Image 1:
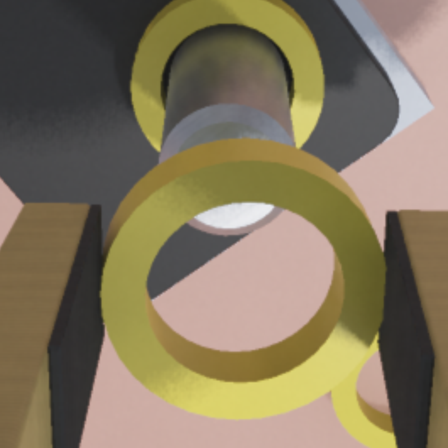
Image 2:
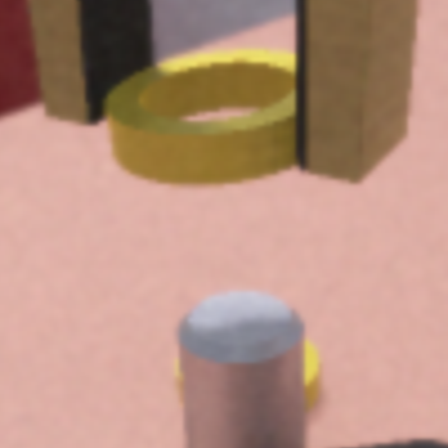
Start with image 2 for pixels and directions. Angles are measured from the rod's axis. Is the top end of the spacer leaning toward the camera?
No
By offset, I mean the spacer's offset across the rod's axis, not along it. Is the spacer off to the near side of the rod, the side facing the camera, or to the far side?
far
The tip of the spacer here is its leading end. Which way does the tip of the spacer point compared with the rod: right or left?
Right
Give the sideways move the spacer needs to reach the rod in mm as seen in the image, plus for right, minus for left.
+1 mm
